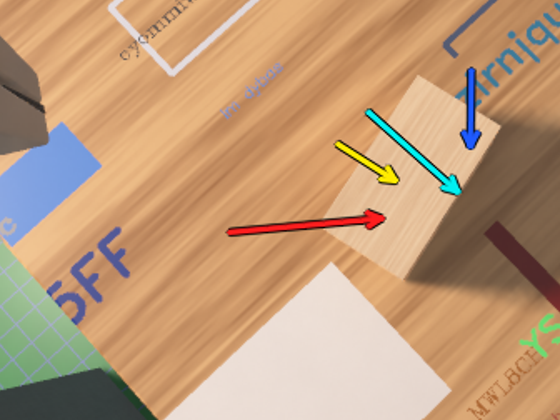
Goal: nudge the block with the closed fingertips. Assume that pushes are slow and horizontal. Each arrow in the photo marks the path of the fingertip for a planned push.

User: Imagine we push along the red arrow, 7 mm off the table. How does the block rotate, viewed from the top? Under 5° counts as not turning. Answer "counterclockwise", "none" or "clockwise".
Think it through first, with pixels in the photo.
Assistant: The push goes from [229, 232] to [381, 218].
In the photo, it goes mostly right.
The center of mass is at [410, 185]. Projected to the push's height, it's at [410, 191].
The push's line passes below the center of mass.
Pushing right, below the center of mass, turns it counterclockwise.
Answer: counterclockwise
